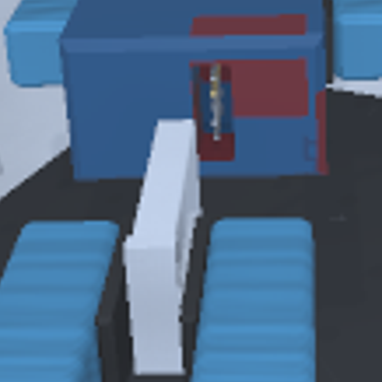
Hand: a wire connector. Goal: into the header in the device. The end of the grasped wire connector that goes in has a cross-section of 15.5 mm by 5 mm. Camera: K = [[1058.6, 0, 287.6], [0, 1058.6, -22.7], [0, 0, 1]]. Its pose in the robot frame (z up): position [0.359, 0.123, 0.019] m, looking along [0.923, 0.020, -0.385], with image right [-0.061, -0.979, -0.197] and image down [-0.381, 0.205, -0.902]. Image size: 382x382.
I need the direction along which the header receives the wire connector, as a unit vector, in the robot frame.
[1.00, -0.06, -0.03]

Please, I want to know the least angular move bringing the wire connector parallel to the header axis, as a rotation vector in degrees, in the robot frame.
[0, 0, 0]

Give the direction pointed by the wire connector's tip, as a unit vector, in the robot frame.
[1.00, -0.06, -0.03]

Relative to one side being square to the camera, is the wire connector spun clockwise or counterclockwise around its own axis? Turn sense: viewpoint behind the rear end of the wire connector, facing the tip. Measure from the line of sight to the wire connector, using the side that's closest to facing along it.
Counterclockwise

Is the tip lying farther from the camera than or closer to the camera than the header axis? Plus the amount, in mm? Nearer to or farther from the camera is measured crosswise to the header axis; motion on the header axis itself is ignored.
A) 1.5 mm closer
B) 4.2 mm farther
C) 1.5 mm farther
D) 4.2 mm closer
C

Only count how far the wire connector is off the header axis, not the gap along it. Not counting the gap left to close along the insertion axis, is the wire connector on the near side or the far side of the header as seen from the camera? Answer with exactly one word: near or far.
far

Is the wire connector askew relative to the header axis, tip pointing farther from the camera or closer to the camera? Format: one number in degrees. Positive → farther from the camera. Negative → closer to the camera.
0

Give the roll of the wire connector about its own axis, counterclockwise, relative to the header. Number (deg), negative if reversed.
0
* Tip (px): [180, 169]
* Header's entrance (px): [213, 113]
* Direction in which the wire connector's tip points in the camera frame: [0.00, -0.37, 0.93]
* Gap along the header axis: 14.0 mm
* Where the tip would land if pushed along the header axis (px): [189, 118]
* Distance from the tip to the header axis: 3.7 mm
